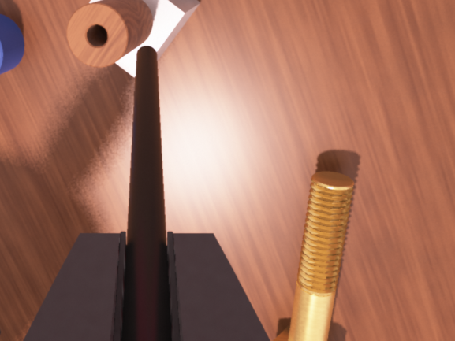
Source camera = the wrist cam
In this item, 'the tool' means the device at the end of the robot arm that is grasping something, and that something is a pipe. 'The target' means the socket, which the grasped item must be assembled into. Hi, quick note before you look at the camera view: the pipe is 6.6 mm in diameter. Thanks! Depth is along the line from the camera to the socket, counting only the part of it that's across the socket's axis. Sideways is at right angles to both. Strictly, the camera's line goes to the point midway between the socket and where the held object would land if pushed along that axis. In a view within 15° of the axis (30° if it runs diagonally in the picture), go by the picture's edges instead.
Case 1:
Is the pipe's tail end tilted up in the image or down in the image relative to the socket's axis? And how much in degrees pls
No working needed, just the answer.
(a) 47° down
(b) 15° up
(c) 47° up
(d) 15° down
d

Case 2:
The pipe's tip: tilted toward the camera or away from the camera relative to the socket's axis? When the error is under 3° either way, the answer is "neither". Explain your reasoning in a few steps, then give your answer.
Tip at (146, 55)
50 mm back along its center line: (146, 131)
If it were straight, that would be at (96, 95)
The difference has a component of 21.6 px toward the camera
At about 4.11 px/mm, that's 21.6 / 4.11 = 5.3 mm
Its tail end leans asin(5.3 / 50) = 6° that way, so its tip points away from the camera
Final answer: away

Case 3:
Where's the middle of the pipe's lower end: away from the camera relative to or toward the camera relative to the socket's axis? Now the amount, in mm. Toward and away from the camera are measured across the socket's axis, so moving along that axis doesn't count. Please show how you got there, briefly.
Tip at (146, 55), socket at (96, 35)
Gap along the axis ≈ 14.3 mm
Pushed straight in, it lands at (156, 47)
Its miss has a component of 45.3 px toward the camera
Scale that way ≈ 2.8 px/mm
Offset = 45.3 / 2.8 = 16.2 mm
Final answer: 16.2 mm toward

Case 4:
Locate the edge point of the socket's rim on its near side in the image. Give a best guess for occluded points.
(105, 30)

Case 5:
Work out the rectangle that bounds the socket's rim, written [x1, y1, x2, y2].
[86, 24, 107, 46]

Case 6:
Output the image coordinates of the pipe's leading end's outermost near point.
(155, 49)

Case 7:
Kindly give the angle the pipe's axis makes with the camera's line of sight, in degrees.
20

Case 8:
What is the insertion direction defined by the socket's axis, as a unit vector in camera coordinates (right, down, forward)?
[0.23, -0.30, 0.93]
